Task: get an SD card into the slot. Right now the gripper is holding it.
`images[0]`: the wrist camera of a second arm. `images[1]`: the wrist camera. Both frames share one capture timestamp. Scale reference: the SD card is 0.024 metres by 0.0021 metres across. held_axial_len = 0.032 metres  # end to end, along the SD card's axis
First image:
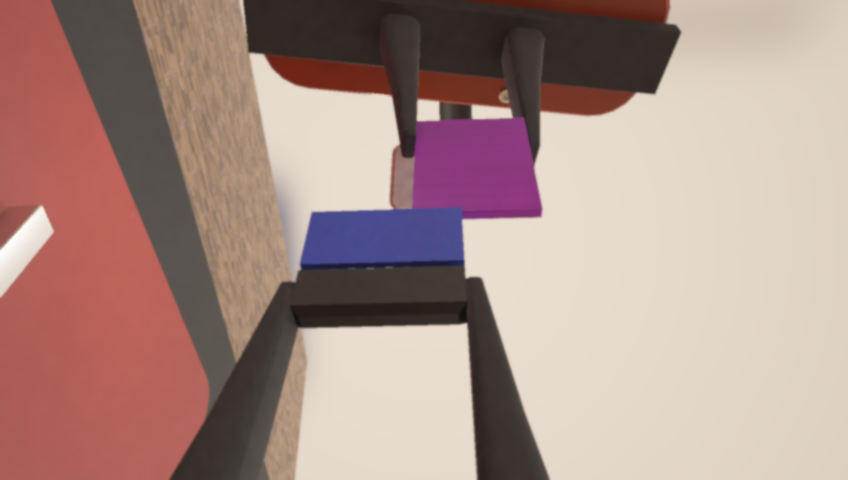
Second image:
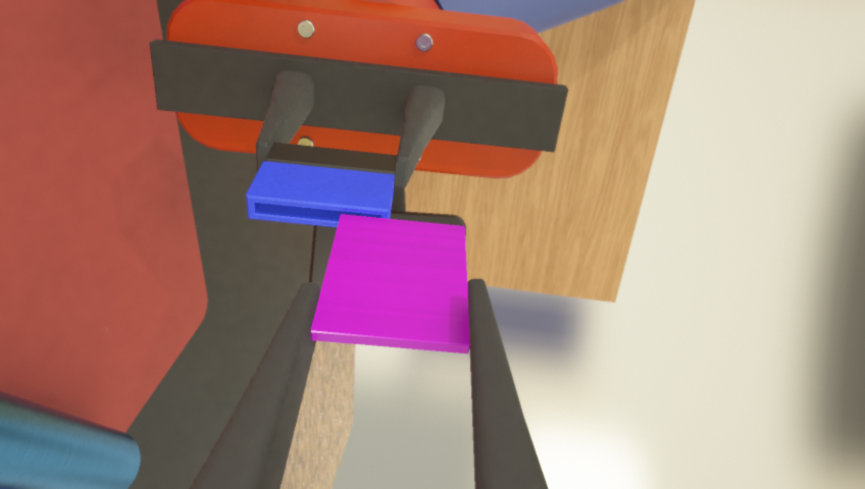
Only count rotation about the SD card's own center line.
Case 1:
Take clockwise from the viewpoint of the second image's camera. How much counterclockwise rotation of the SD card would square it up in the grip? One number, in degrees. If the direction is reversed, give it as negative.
9
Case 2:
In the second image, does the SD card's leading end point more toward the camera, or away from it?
Away
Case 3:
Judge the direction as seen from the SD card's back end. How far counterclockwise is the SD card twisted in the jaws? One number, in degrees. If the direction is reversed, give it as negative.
-9
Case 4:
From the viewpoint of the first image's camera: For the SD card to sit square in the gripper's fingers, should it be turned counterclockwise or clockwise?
Clockwise
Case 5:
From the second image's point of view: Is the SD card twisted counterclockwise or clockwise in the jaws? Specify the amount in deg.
Clockwise, 9°
